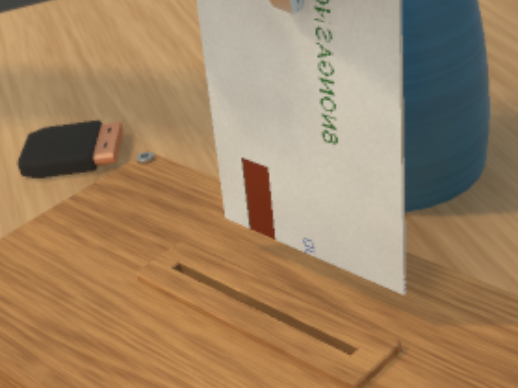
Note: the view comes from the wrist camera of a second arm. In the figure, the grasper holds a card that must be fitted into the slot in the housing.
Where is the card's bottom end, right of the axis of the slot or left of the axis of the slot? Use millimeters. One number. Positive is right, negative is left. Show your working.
Leading end at [309, 253], slot at [258, 304]
Gap along the axis ≈ 5.9 mm
Pushed straight in, it lands at [312, 274]
Its miss has a component of 58.6 px right
Scale that way ≈ 4.42 px/mm
Offset = 58.6 / 4.42 = 13.3 mm
=> 13.3

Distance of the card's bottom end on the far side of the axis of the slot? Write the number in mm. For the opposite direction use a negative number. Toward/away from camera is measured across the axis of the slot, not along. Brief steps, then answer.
Leading end at [309, 253], slot at [258, 304]
Gap along the axis ≈ 5.9 mm
Pushed straight in, it lands at [312, 274]
Its miss has a component of 19.6 px farther from the camera
Scale that way ≈ 2.69 px/mm
Offset = 19.6 / 2.69 = 7.3 mm
=> 7.3

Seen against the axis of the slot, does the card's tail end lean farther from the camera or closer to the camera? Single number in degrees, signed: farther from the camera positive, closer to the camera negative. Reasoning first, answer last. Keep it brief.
If it were straight, the card would be seen about 54° from end-on
It's seen about 57° from end-on
Its tail end leans 57 - 54 = 3° farther from the camera, so its leading end points closer to the camera
=> 3

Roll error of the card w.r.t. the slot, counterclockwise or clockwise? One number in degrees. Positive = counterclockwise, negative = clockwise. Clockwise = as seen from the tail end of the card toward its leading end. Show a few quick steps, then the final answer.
Across its leading end, its midline runs from [230, 219] to [399, 292]
Matched to the slot, that would run from [230, 219] to [399, 292]
So it's rolled about 0°
=> 0

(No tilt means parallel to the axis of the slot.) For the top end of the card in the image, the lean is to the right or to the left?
right

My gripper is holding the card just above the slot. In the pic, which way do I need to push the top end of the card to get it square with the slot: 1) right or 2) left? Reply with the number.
2
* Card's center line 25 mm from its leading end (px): [301, 154]
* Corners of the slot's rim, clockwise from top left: [172, 267], [179, 261], [358, 347], [350, 354]
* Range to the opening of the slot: 21.6 cm
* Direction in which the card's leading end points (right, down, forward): [0.06, 0.84, 0.54]
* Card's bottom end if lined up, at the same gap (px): [254, 283]
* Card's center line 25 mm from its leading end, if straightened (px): [294, 158]
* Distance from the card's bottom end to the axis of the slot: 15.1 mm
